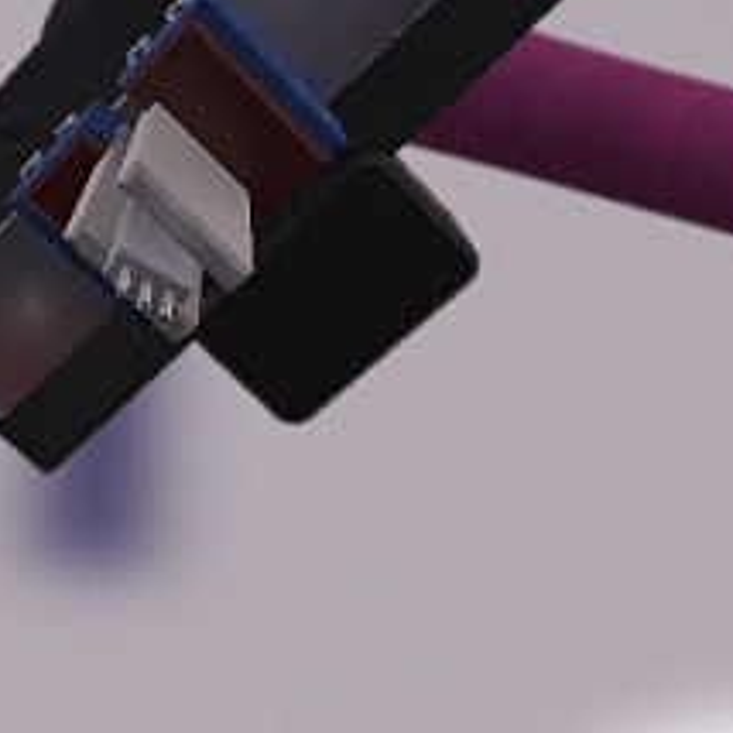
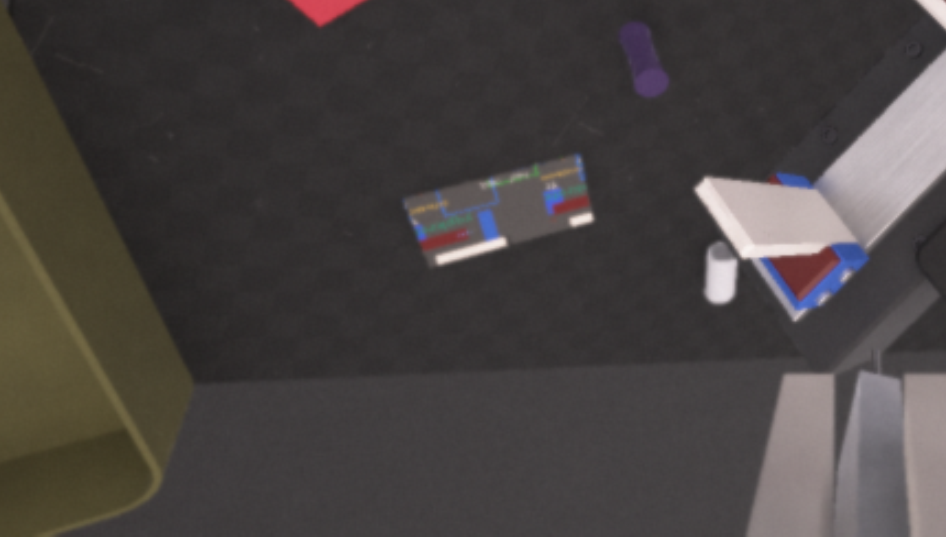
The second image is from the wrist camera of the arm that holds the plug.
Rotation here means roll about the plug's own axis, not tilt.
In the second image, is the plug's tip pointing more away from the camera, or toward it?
away
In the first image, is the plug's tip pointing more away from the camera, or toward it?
toward
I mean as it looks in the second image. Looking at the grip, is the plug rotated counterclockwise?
no
